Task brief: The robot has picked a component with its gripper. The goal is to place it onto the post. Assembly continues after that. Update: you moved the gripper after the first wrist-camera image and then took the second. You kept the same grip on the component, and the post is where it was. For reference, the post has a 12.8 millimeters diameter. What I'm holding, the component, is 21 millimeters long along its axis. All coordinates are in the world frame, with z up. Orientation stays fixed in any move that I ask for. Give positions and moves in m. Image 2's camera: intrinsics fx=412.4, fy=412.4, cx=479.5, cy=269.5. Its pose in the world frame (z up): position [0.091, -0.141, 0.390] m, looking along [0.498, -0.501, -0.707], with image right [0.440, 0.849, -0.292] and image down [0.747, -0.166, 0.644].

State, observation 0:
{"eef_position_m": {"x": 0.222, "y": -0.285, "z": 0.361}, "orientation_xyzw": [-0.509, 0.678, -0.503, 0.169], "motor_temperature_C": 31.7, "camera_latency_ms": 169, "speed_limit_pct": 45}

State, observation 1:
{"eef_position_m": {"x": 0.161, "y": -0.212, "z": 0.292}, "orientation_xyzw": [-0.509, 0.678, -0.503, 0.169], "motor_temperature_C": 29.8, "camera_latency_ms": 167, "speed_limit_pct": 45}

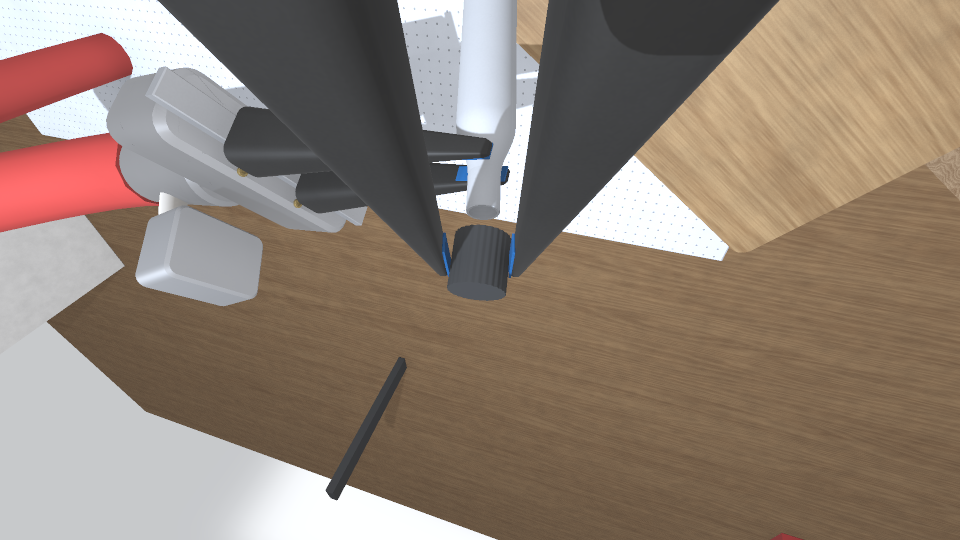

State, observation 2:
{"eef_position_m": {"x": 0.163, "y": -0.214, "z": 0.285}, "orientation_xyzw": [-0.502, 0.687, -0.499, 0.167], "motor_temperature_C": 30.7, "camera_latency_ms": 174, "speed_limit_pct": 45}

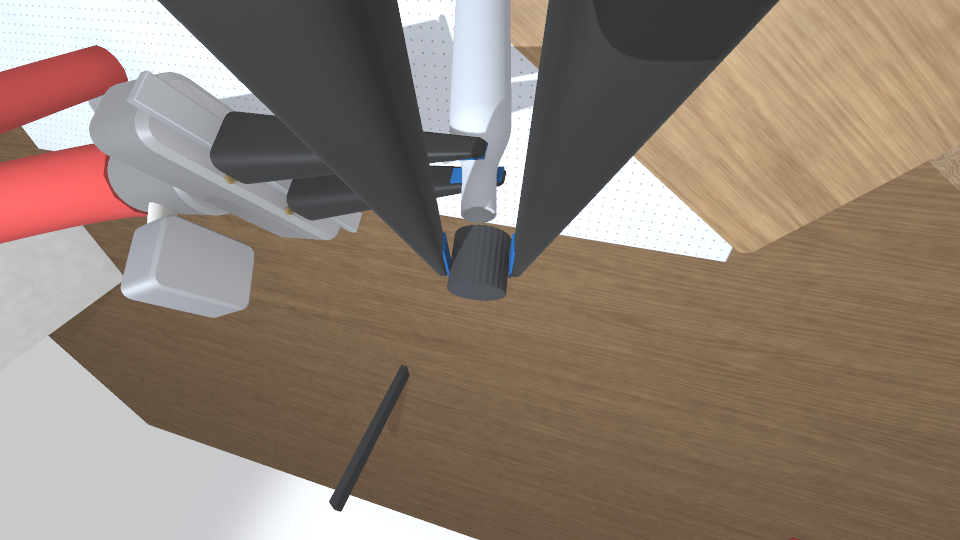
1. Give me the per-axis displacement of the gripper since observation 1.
{"x": 0.002, "y": -0.002, "z": -0.007}
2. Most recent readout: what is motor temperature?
30.7 C
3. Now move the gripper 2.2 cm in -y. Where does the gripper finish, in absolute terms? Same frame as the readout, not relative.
{"x": 0.163, "y": -0.236, "z": 0.285}
